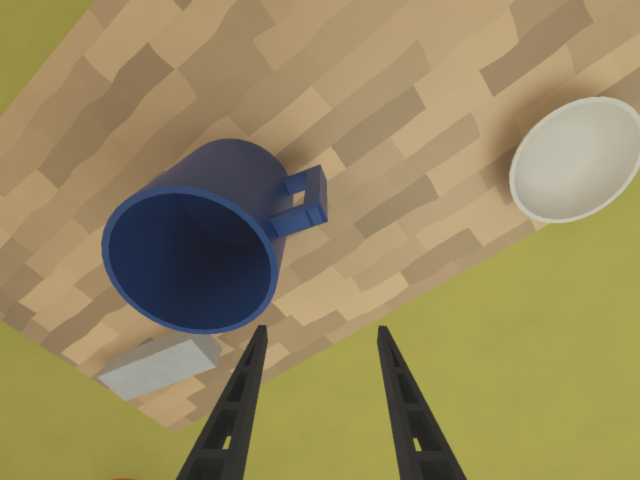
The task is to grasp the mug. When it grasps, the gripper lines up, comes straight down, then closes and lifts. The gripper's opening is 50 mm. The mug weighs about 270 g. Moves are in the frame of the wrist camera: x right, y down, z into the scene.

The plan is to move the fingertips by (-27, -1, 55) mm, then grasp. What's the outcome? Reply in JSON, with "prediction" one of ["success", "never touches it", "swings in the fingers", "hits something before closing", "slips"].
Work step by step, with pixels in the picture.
Open fingertips: (236, 307) and (318, 307)
Their height above the table: 81 mm
Way in: a finger hits the mug at (228, 330).
Answer: {"prediction": "hits something before closing"}

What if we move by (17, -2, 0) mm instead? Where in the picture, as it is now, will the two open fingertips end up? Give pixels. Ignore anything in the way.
(304, 329) and (414, 329)

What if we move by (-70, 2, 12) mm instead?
(127, 330) and (229, 331)

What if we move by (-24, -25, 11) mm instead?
(220, 275) and (323, 276)

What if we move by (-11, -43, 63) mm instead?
(265, 238) and (343, 239)
